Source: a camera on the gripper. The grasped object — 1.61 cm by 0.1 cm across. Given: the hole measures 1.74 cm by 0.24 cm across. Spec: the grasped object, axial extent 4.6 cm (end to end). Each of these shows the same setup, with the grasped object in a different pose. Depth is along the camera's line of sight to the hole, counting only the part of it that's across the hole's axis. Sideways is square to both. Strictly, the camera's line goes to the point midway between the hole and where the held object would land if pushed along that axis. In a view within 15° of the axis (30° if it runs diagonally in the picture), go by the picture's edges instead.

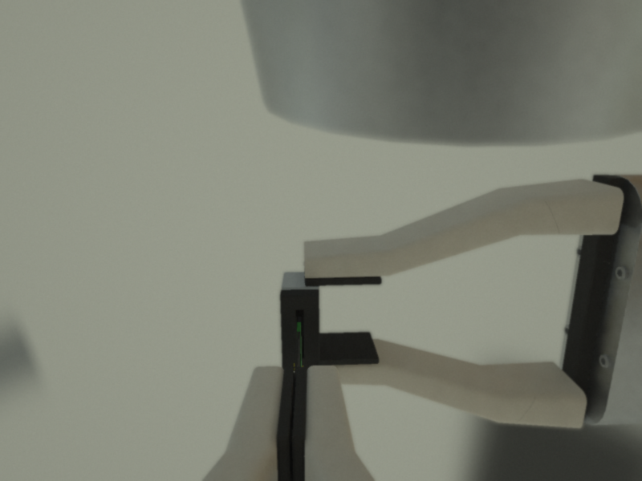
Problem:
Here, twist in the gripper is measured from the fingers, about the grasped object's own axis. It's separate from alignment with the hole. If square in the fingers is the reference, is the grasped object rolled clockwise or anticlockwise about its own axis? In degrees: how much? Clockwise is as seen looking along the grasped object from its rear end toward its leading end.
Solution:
0°

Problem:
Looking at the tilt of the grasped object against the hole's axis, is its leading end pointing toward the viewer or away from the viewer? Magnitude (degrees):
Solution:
0°

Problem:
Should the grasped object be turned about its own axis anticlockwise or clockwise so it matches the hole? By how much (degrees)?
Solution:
0°

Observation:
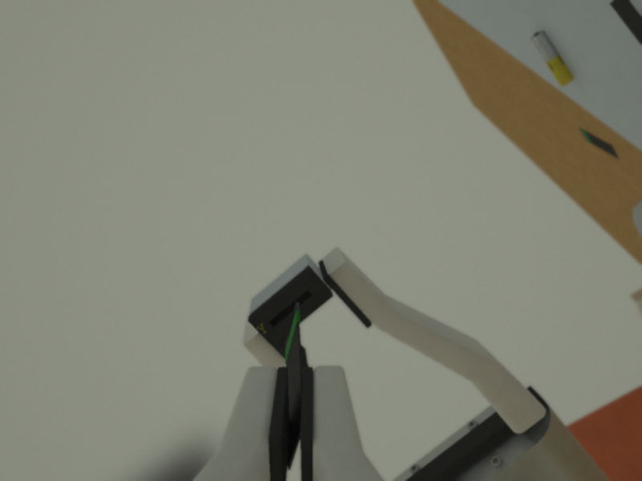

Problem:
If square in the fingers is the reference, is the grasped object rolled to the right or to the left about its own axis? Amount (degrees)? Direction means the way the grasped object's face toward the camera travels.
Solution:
14° right

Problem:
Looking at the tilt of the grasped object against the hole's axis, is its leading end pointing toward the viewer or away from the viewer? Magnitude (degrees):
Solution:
14° toward

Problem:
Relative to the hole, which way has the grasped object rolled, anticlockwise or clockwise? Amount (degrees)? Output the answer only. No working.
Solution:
37° anticlockwise

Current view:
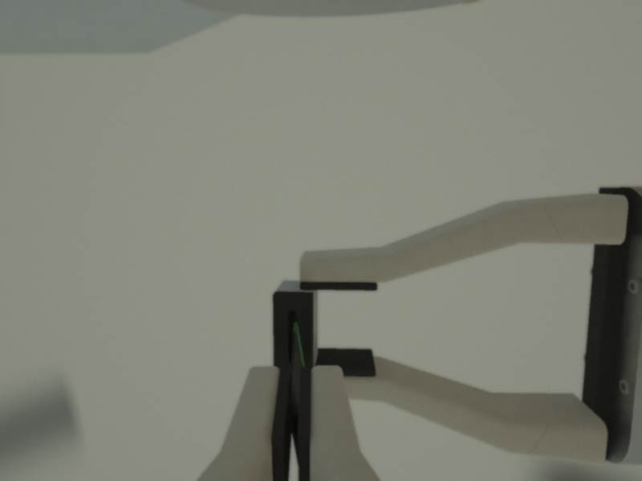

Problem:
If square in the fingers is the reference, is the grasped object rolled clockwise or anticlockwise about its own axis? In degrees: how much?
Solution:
8° anticlockwise

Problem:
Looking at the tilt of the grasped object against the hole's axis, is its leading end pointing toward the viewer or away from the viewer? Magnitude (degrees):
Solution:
6° toward

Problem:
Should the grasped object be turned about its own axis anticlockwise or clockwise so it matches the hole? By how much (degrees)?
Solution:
8° clockwise

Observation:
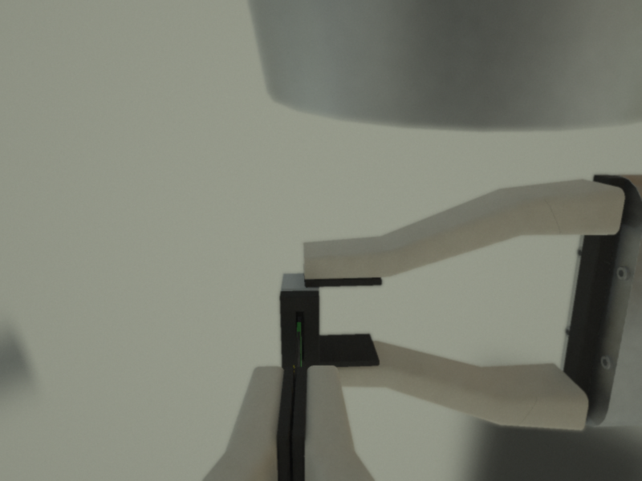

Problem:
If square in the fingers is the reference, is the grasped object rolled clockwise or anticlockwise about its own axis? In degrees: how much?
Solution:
0°

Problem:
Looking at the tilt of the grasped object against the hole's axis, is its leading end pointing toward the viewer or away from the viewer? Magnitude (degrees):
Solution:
0°

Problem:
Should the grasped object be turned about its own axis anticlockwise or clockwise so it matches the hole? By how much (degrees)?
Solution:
0°

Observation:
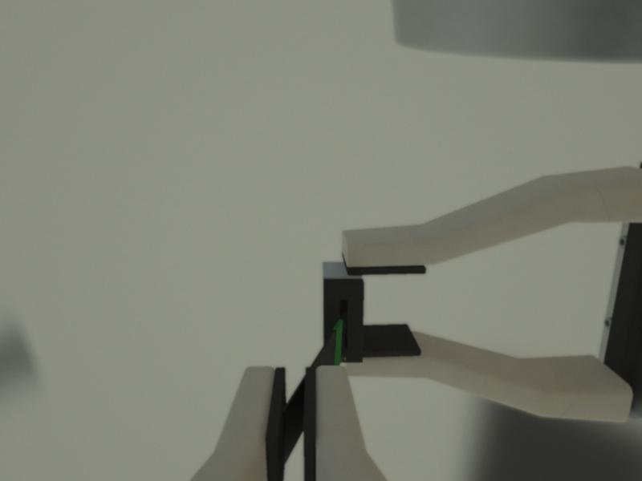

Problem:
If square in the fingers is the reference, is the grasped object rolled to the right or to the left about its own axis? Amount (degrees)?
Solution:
2° right

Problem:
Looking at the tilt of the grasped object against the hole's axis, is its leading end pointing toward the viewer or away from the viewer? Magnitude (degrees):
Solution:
2° toward

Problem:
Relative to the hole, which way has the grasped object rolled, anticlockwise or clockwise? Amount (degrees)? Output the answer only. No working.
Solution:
3° clockwise

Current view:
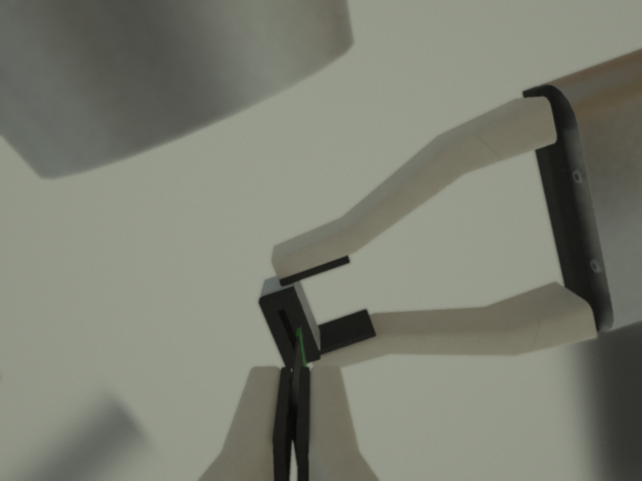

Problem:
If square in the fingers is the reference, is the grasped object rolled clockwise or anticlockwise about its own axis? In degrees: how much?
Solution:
7° anticlockwise

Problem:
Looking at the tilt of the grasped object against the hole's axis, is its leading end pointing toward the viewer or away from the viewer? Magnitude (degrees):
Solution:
4° away

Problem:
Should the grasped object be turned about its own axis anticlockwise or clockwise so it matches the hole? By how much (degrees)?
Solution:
12° anticlockwise

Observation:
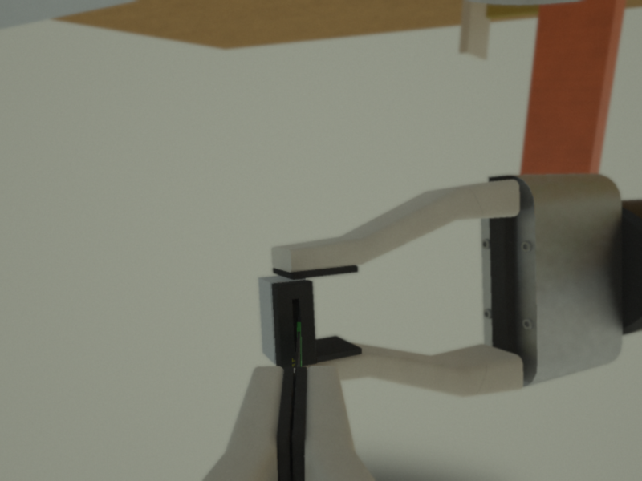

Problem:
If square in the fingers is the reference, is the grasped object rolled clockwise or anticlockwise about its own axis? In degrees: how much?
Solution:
0°

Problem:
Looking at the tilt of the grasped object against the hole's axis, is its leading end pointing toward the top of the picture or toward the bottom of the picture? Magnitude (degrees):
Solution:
14° up

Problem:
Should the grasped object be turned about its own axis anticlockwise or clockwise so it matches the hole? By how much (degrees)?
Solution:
0°

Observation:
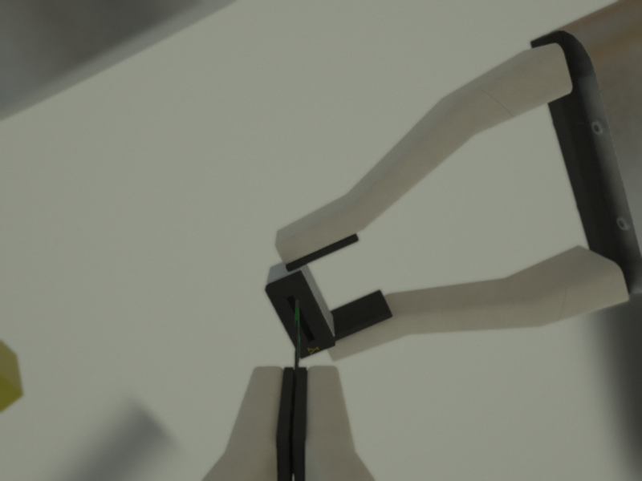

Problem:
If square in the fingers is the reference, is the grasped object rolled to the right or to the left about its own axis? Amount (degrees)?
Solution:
0°

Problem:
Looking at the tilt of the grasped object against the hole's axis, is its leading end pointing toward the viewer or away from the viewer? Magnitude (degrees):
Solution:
12° toward

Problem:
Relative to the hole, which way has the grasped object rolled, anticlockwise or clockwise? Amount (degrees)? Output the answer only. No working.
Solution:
24° clockwise
